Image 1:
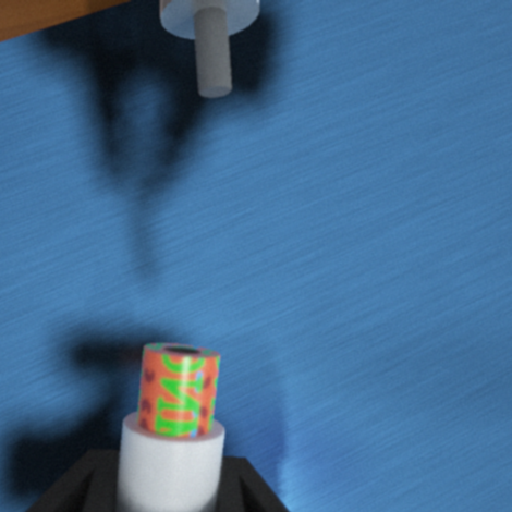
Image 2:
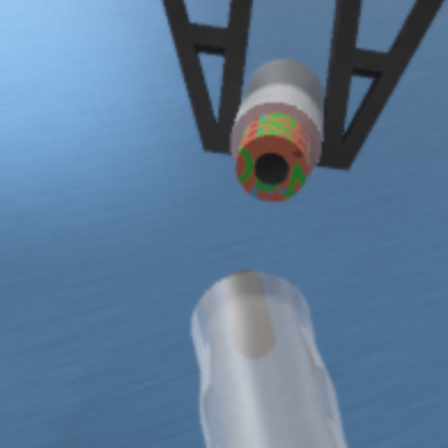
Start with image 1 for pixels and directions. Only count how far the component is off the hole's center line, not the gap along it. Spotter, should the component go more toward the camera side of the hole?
Yes

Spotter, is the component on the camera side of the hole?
No

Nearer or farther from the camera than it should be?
farther

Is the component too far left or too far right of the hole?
right

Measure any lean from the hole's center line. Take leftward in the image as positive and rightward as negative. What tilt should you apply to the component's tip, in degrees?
11°

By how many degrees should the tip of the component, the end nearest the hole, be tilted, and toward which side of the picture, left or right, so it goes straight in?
11° to the left

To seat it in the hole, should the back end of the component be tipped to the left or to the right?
right
